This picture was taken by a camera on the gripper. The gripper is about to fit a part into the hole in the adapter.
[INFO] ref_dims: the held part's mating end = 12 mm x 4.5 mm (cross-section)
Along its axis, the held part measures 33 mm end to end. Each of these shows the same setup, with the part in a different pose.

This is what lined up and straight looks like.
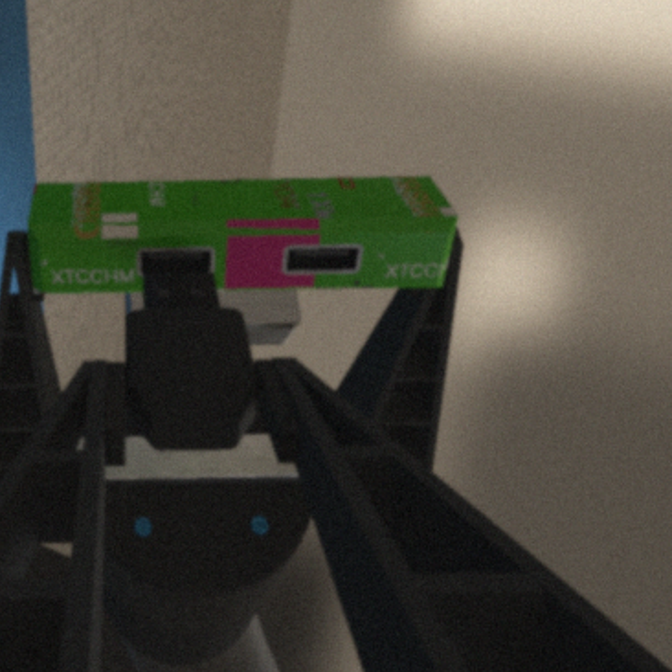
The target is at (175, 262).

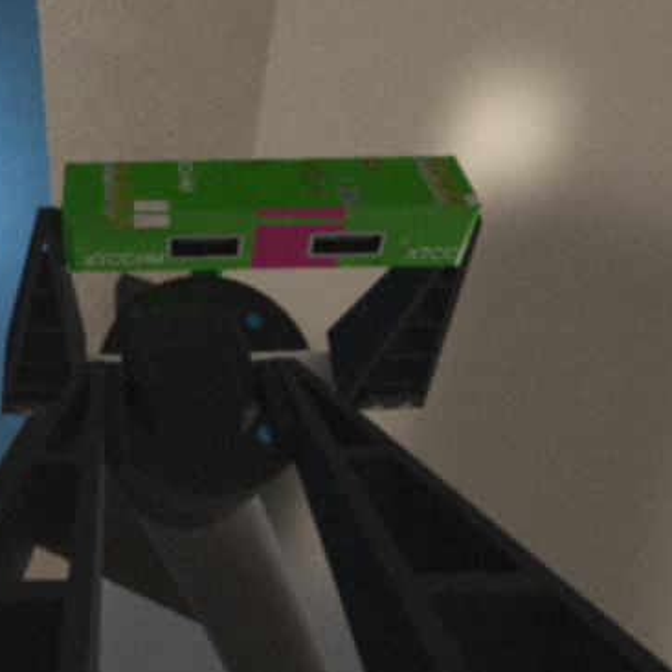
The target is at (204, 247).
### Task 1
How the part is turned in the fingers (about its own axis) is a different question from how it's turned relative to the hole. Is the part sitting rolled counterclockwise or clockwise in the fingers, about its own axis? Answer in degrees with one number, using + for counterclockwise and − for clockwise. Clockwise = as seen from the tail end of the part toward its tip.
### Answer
1
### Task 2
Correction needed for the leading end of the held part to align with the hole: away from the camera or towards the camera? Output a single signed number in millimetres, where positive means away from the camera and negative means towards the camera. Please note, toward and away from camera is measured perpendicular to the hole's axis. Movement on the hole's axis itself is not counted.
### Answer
0
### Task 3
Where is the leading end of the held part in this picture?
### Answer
(169, 302)
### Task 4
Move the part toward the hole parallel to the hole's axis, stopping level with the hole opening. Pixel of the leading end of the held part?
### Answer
(165, 252)

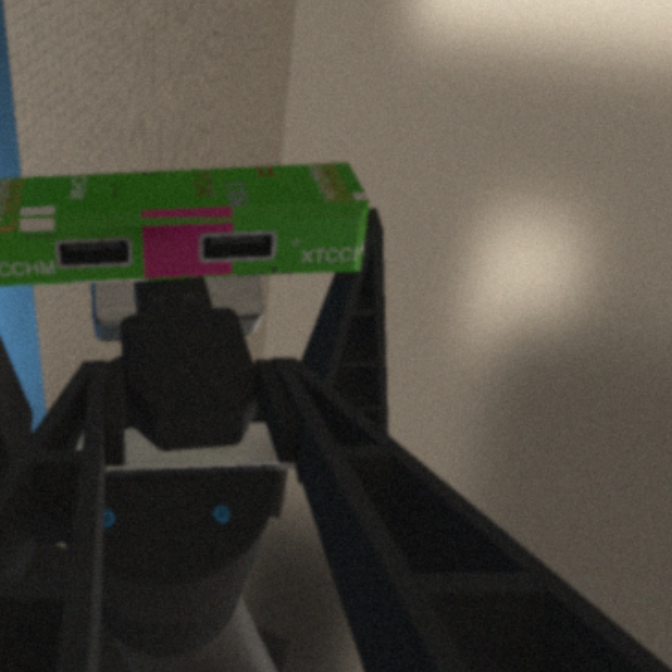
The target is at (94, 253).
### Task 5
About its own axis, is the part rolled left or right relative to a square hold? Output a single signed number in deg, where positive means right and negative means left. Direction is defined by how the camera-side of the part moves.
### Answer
-2
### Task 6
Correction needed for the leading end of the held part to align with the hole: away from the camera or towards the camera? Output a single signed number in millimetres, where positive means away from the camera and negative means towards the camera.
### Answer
-1
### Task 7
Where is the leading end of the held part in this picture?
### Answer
(169, 289)
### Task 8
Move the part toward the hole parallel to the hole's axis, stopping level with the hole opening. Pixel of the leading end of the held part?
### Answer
(166, 257)

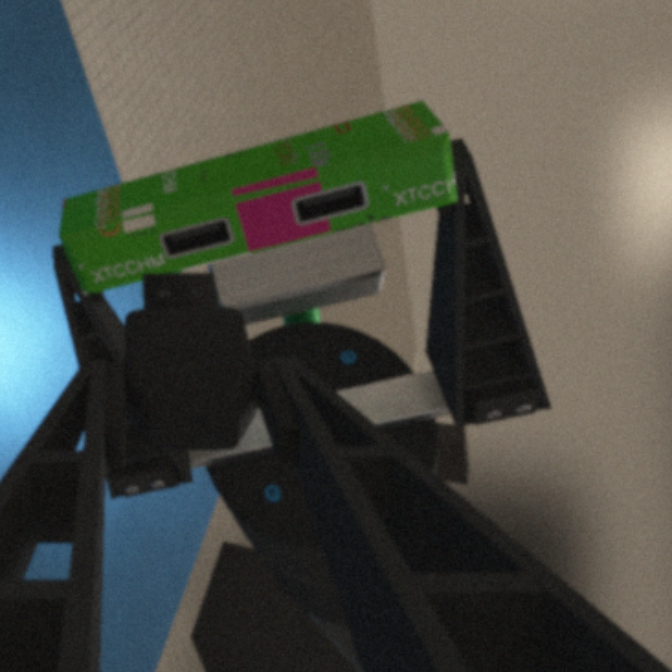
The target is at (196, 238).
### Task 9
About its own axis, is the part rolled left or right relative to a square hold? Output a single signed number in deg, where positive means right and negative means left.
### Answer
0
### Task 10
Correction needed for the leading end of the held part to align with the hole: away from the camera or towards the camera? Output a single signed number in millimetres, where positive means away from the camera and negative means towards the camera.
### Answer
4
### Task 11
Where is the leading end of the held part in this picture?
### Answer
(178, 282)
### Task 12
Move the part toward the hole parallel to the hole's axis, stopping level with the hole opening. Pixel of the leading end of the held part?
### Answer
(172, 224)

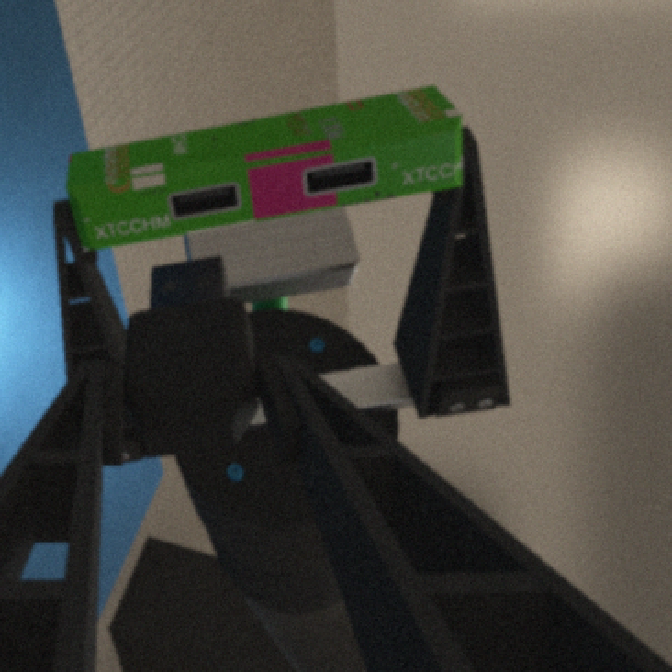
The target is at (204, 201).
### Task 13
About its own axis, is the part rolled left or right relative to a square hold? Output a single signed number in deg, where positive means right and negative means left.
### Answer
-15
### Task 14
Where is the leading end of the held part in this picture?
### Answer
(189, 269)
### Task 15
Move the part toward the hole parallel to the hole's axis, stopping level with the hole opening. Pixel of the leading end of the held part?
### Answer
(179, 202)

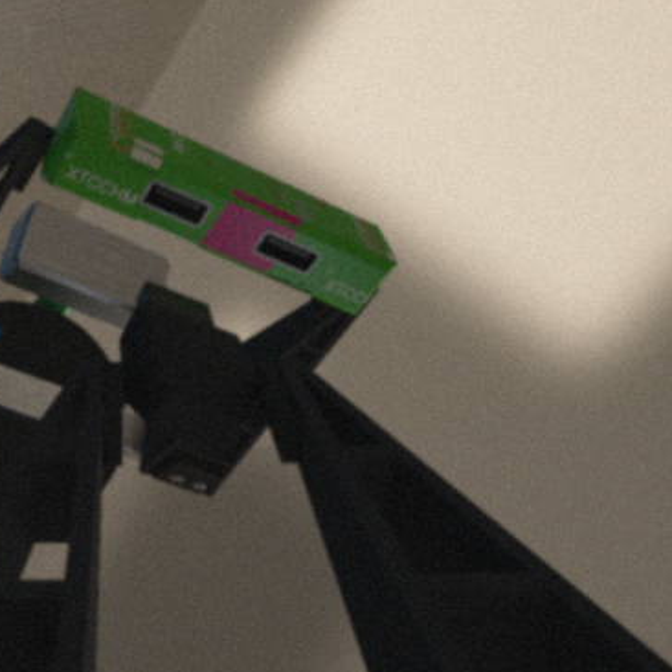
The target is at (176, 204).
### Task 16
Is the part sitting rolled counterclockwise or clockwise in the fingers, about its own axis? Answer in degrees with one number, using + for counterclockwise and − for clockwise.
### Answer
-25
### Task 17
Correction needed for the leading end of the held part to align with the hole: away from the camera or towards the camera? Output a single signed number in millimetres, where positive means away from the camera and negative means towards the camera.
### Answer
-5
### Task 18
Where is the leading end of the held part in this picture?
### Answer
(172, 302)
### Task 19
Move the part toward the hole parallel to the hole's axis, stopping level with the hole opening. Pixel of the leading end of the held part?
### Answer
(164, 225)

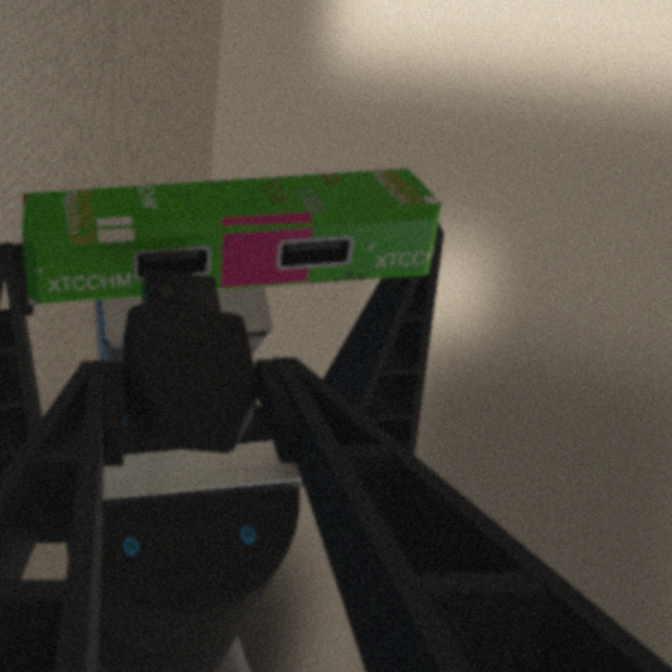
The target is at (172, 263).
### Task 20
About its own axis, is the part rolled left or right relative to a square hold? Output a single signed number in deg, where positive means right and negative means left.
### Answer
9
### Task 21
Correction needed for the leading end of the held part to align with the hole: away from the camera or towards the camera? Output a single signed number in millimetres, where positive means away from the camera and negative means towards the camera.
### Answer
0
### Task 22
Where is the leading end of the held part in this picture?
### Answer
(177, 282)
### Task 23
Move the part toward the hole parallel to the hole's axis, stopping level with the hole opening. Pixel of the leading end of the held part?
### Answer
(172, 263)
